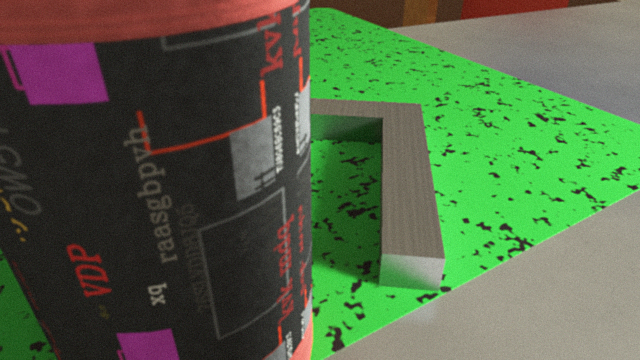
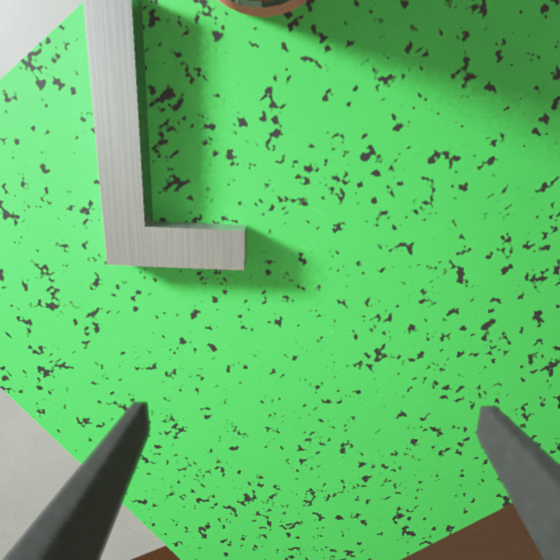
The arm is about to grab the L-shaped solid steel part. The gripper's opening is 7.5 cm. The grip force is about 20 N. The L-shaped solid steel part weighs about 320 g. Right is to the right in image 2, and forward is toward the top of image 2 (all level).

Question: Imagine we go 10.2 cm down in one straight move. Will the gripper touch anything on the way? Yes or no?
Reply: No
